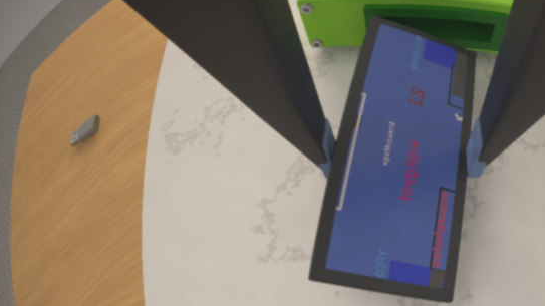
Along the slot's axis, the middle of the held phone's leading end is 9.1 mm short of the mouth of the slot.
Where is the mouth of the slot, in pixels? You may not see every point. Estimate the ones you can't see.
(435, 28)
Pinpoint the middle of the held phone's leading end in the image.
(422, 38)
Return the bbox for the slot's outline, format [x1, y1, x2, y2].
[376, 16, 495, 43]
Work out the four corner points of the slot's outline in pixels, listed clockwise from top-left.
(376, 16), (495, 24), (490, 43), (378, 36)
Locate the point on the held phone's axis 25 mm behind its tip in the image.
(416, 73)
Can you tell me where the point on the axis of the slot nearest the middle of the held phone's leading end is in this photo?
(435, 39)
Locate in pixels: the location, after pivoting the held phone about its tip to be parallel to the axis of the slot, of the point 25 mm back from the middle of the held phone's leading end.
(421, 73)
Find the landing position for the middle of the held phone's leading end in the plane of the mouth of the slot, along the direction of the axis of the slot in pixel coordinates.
(423, 27)
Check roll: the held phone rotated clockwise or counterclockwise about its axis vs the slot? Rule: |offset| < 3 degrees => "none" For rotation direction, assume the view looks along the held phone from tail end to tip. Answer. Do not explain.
Clockwise
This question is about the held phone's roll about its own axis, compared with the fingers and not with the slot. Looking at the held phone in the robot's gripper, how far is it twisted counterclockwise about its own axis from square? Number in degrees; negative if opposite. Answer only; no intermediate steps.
-20
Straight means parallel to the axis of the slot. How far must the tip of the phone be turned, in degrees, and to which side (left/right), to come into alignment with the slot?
6 degrees, left
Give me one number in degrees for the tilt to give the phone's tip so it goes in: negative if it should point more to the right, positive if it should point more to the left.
+6°
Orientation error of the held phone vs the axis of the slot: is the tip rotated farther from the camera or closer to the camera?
Closer
